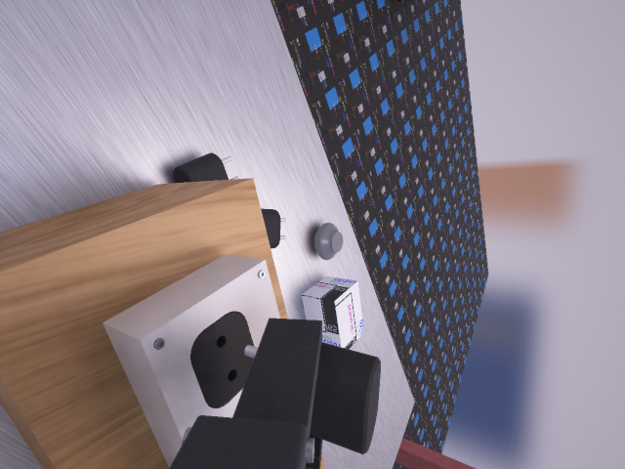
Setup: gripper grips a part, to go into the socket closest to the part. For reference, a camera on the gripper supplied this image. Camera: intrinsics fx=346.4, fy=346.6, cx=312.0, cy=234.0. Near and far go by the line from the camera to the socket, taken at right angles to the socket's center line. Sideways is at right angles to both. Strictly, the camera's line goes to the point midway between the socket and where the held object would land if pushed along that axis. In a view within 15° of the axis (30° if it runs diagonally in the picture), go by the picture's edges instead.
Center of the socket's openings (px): (227, 358)
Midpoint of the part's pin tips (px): (248, 366)
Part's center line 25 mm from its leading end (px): (301, 383)
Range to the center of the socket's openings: 17.2 cm
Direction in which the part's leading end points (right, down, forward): [-0.92, -0.14, 0.36]
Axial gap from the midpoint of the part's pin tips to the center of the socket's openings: 0.0147 m
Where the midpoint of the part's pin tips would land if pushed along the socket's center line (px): (226, 357)
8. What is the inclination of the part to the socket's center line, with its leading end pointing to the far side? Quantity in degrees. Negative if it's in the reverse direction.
-16
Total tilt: 16 deg
